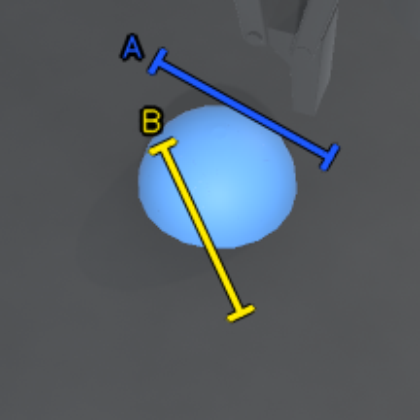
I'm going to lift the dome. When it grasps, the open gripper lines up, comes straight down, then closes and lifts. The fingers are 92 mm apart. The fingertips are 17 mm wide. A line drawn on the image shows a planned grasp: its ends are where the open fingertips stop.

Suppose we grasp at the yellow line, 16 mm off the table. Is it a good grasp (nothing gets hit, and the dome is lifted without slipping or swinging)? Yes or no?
No
